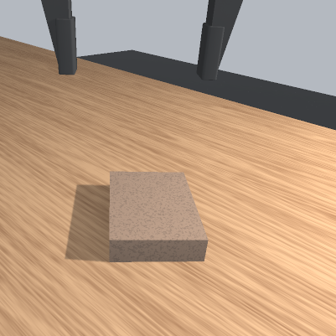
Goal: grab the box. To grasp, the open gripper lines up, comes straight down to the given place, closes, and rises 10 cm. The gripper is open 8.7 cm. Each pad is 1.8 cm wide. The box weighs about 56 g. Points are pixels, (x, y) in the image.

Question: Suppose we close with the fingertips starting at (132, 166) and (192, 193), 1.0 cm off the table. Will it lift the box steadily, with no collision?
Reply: No.
